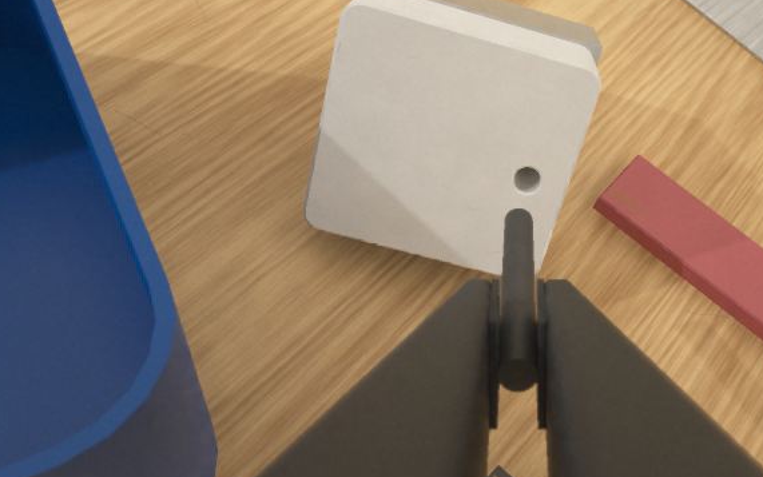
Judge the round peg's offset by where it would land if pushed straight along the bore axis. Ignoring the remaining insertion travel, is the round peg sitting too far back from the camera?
Yes.

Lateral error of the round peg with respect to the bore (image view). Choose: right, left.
Left
